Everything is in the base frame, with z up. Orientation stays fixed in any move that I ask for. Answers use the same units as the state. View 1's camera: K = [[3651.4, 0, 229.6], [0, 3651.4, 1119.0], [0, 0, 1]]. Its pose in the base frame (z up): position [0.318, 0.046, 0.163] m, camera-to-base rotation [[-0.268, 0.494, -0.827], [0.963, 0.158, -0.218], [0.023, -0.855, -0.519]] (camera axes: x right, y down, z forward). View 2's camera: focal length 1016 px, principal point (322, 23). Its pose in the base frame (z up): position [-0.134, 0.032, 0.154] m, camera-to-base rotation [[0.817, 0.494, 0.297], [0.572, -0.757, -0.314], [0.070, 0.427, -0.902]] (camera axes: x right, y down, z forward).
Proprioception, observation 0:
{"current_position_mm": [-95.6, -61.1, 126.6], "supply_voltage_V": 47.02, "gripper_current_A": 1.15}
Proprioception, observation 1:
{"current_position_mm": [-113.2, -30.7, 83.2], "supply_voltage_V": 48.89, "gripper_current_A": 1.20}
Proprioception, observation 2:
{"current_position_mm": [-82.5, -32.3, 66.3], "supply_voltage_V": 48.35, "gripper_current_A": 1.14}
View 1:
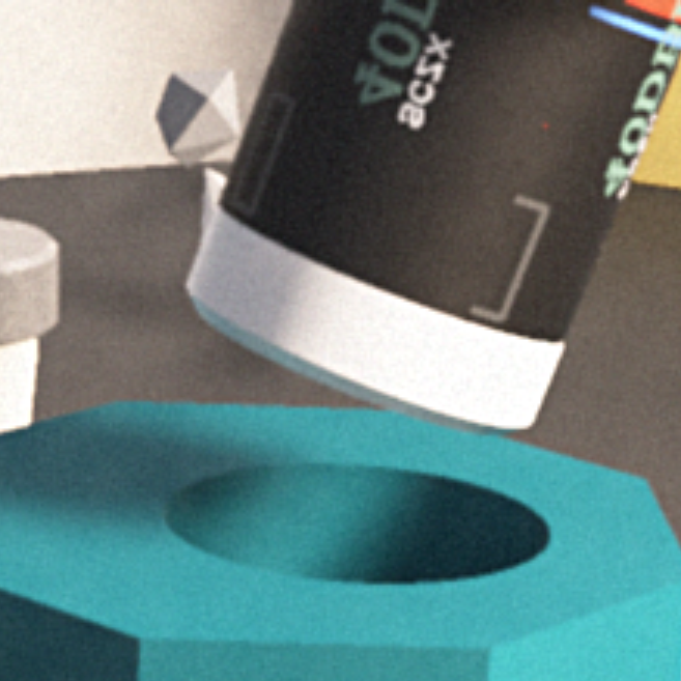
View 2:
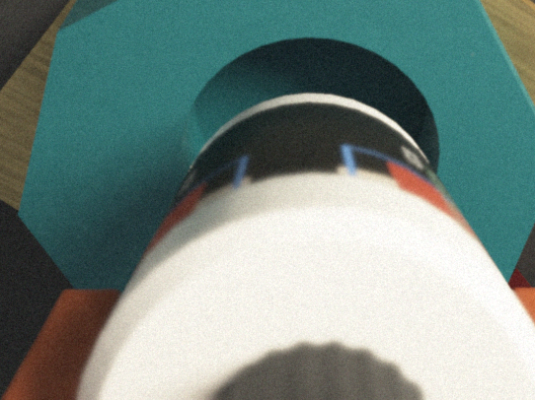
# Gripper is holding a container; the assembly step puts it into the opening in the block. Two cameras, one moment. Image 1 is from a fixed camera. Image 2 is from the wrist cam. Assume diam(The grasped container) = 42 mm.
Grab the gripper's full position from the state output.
[-82.5, -32.3, 66.3]
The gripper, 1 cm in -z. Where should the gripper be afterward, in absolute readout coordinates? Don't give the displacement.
[-82.5, -32.3, 56.3]
